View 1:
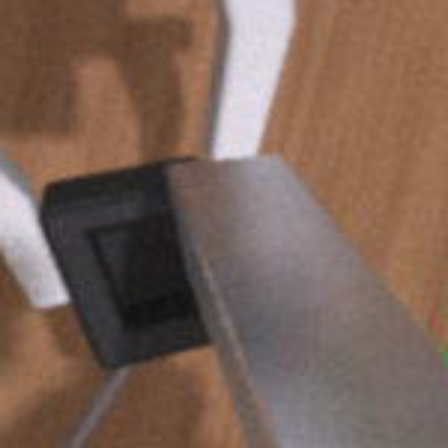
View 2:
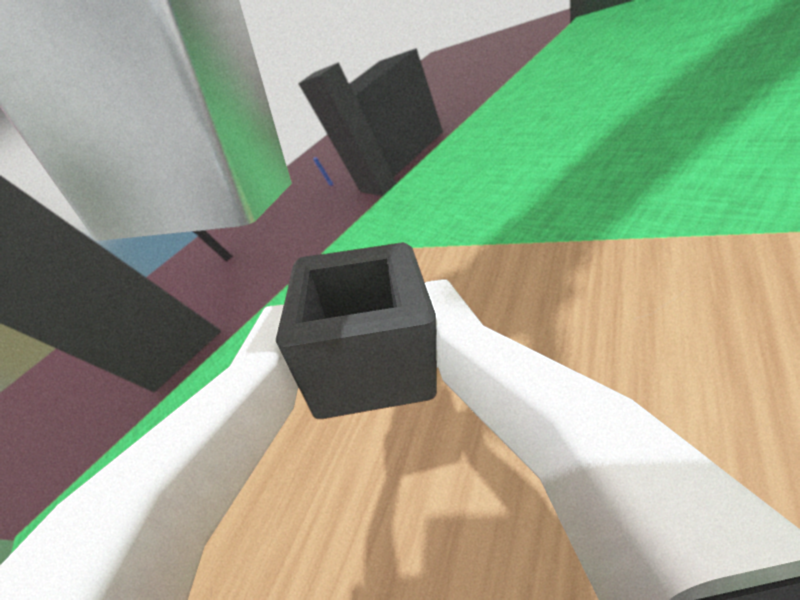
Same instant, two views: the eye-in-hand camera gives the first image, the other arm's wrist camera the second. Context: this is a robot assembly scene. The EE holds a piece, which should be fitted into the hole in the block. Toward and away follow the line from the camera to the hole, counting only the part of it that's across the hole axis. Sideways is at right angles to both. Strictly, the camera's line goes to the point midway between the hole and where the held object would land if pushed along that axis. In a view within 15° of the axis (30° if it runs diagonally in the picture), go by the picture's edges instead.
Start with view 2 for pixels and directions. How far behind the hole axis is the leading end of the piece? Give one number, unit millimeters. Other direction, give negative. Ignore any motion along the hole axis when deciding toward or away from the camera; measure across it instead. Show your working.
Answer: View 2: tip at [208, 206], hole at [348, 283]
View 1: tip at [237, 217], hole at [161, 272]
Let g be the gap along the axis, d the offset away from view 2's camera, and s the offset to the right in view 2
s ≈ -18.5 mm
In view 2 it looks 15.4 mm out along the axis: 0.82 g + 0.56 d + 0.09 s = 15.4
In view 1 it looks -7.3 mm out along the axis: 0.25 g + 0.91 d + 0.33 s = -7.3
Solving: g = 26.7 mm, d = -8.7 mm
=> -8.7
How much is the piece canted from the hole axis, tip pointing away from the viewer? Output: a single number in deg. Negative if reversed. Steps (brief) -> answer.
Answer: Tip at [208, 206]
20 mm back along its center line: [126, 24]
If it were straight, that would be at [117, 23]
The difference has a component of 3.6 px away from the viewer
At about 2.53 px/mm, that's 3.6 / 2.53 = 1.4 mm
Its back end leans asin(1.4 / 20) = 4° that way, so its tip points toward the viewer
=> -4
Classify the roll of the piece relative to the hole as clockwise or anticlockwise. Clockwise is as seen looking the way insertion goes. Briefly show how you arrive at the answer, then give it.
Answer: Across its tip, its midline runs from [142, 213] to [276, 199]
Matched to the hole, that would run from [137, 215] to [278, 197]
So it's rolled about 6° clockwise
=> clockwise
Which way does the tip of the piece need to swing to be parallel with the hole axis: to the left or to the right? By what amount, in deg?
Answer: right, 1°
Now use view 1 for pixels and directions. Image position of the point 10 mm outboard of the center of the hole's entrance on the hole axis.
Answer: [164, 285]
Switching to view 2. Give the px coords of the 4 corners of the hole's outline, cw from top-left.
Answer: [308, 267], [386, 255], [397, 304], [300, 319]
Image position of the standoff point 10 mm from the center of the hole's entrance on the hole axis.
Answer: [339, 246]
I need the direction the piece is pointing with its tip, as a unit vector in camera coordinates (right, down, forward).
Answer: [0.09, 0.81, 0.57]
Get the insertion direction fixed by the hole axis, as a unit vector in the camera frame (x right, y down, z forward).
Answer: [0.09, 0.77, 0.63]
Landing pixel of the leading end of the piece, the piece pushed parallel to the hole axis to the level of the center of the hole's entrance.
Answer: [272, 333]
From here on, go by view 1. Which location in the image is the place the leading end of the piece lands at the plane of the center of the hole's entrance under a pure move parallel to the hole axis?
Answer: [219, 189]
